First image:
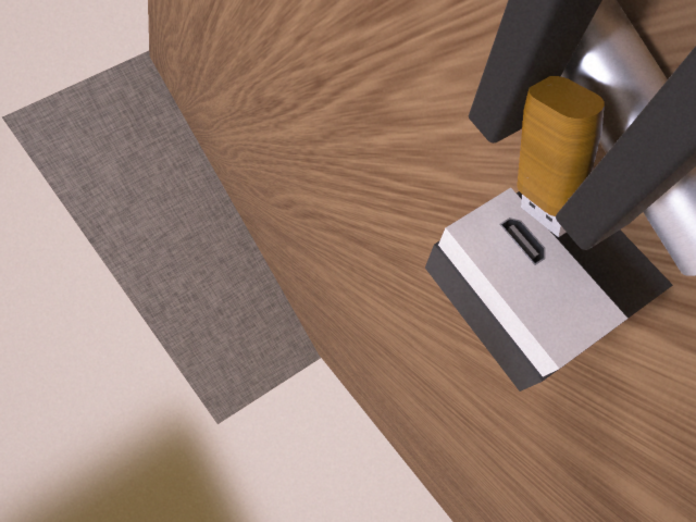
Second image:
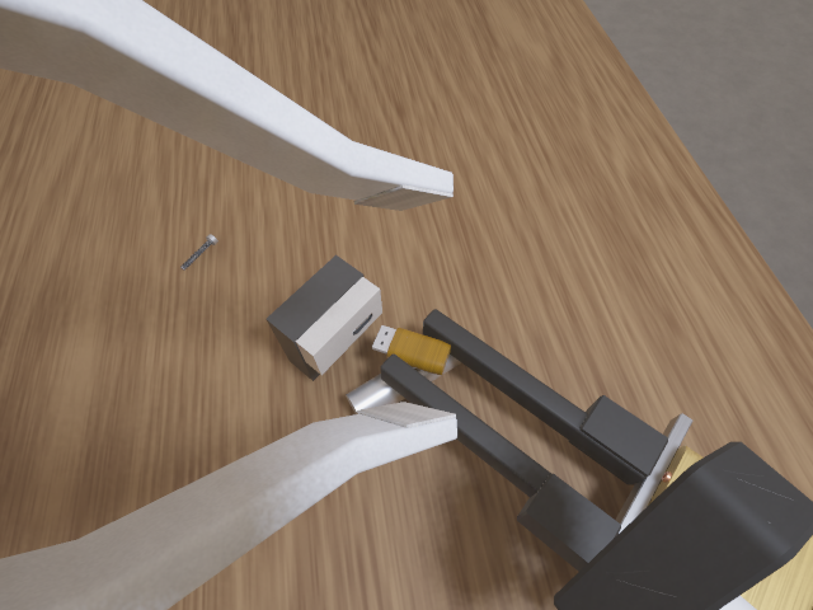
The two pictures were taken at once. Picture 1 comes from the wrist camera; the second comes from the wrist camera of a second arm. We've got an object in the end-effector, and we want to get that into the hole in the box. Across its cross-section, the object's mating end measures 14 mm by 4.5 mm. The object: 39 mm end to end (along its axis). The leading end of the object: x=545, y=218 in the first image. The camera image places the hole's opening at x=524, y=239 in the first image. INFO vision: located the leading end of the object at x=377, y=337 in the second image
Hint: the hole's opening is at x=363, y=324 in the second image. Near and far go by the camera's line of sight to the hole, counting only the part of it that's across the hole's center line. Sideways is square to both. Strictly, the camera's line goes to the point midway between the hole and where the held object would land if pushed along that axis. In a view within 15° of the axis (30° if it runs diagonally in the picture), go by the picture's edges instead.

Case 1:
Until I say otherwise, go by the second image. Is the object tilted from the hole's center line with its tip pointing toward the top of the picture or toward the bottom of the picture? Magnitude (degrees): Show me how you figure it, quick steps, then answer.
Tip at x=377, y=337
30 mm back along its center line: x=430, y=355
If it were straight, that would be at x=421, y=371
The difference has a component of 18.6 px toward the top of the picture
At about 1.94 px/mm, that's 18.6 / 1.94 = 9.6 mm
Its rear end leans asin(9.6 / 30) = 19° that way, so its tip points toward the bottom of the picture
Answer: 19° down
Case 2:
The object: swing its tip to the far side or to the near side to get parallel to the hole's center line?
far side
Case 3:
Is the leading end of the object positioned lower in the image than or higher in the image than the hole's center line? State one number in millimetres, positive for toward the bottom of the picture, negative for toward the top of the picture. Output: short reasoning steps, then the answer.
Tip at x=377, y=337, hole at x=363, y=324
Gap along the axis ≈ 9.8 mm
Pushed straight in, it lands at x=363, y=327
Its miss has a component of 1.8 px toward the bottom of the picture
Scale that way ≈ 1.87 px/mm
Offset = 1.8 / 1.87 = 1.0 mm
Answer: 1.0
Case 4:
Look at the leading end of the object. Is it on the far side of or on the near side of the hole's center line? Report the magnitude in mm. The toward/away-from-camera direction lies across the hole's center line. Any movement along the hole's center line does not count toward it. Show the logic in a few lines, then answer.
The second image: tip at x=377, y=337, hole at x=363, y=324
The first image: tip at x=545, y=218, hole at x=524, y=239
Let g be the gap along the axis, d the offset away from the second image's camera, and s the offset downward in the second image
s ≈ 1.0 mm
In the second image it looks 10.2 mm out along the axis: 0.93 g + 0.37 d = 10.2
In the first image it looks 7.6 mm out along the axis: 0.52 g + 0.86 d + 0.02 s = 7.6
Solving: g = 9.8 mm, d = 2.9 mm
Answer: 2.9 mm to the far side
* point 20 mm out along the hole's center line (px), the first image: x=550, y=205
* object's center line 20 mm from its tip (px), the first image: x=554, y=162
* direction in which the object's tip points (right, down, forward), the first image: [0.19, 0.60, 0.77]
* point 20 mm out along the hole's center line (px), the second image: x=391, y=346
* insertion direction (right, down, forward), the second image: [-0.77, -0.54, 0.34]
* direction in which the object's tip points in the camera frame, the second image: [-0.93, -0.28, 0.22]
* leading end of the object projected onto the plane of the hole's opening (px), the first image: x=533, y=233
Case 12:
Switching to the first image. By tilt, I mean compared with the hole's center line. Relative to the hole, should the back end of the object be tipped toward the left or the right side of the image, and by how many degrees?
Toward the right side, 19 degrees
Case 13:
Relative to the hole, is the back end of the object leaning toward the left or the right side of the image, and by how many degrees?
Toward the left side, 19 degrees
